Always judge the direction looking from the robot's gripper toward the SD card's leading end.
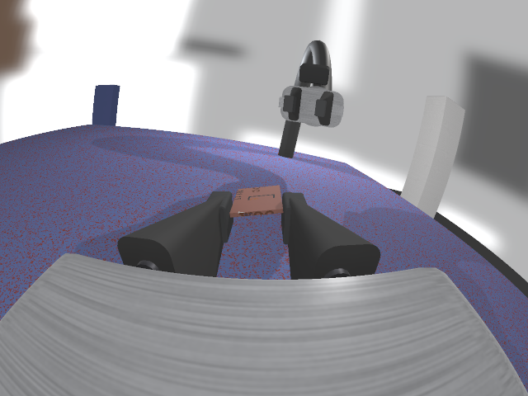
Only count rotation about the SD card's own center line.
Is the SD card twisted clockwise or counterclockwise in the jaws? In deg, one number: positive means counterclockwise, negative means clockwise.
7
